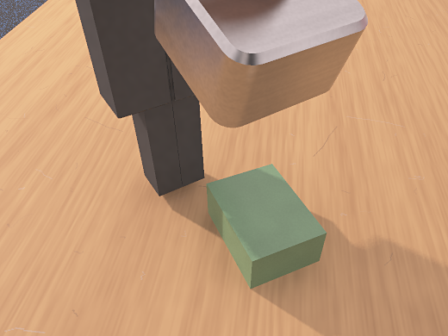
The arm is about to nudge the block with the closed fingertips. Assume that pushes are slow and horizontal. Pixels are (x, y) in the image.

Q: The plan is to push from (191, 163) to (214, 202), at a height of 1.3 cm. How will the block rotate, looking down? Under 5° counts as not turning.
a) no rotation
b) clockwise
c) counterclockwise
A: c
